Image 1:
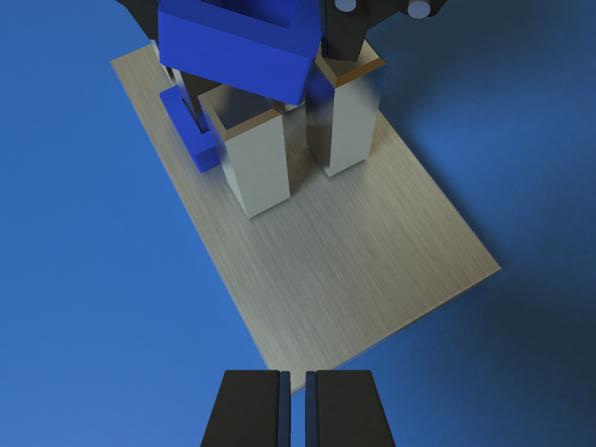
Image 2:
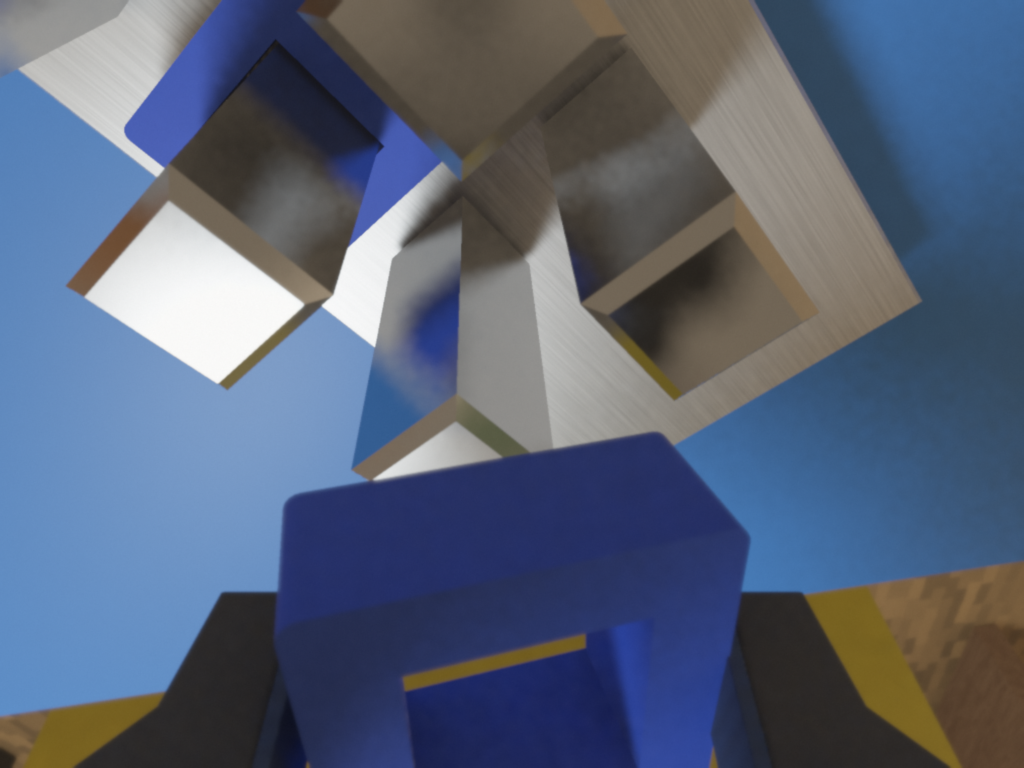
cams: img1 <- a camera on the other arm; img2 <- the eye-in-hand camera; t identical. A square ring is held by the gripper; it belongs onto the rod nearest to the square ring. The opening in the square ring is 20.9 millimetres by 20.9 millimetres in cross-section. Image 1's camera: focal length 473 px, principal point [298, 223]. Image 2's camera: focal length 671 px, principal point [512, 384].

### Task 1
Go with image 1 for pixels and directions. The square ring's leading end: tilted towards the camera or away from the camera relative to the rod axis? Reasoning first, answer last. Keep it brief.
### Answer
Leading end at [247, 41]
10 mm back along its center line: [252, 9]
If it were straight, that would be at [242, 12]
The difference has a component of 2.7 px away from the camera
At about 2.97 px/mm, that's 2.7 / 2.97 = 0.9 mm
Its back end leans asin(0.9 / 10) = 5° that way, so its leading end points towards the camera
Final answer: towards
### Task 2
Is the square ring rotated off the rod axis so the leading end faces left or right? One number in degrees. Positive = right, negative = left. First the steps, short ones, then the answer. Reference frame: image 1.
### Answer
Leading end at [247, 41]
10 mm back along its center line: [252, 9]
If it were straight, that would be at [242, 12]
The difference has a component of 10.7 px right
At about 3.99 px/mm, that's 10.7 / 3.99 = 2.7 mm
Its back end leans asin(2.7 / 10) = 16° that way, so its leading end points left
Final answer: -16
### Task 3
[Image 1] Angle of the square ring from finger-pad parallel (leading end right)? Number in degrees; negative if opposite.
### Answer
-15
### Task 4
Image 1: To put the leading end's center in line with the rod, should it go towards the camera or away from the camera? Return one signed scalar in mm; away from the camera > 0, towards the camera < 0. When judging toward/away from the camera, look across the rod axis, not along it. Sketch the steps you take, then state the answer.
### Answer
Image 1: leading end at [247, 41], rod at [238, 101]
Image 2: leading end at [493, 601], rod at [454, 482]
Let g be the gap along the axis, d the offset away from image 1's camera, and s the offset to the right in image 1
s ≈ 6.1 mm
In image 1 it looks 14.4 mm out along the axis: 0.62 g + 0.78 d - 0.03 s = 14.4
In image 2 it looks 12.3 mm out along the axis: 0.74 g - 0.59 d - 0.31 s = 12.3
Solving: g = 20.9 mm, d = 2.1 mm
Final answer: -2.1
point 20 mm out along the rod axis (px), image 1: [227, 54]
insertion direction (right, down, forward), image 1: [0.03, 0.39, 0.92]
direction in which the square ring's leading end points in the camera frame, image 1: [-0.22, 0.51, 0.83]
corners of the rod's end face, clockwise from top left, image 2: [370, 481], [456, 421], [537, 483], [453, 534]
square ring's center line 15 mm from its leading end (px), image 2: [533, 729]
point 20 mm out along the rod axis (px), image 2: [450, 618]
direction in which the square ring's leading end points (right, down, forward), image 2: [-0.25, -0.46, 0.85]
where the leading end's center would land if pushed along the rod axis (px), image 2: [490, 458]
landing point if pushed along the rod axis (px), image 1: [256, 92]
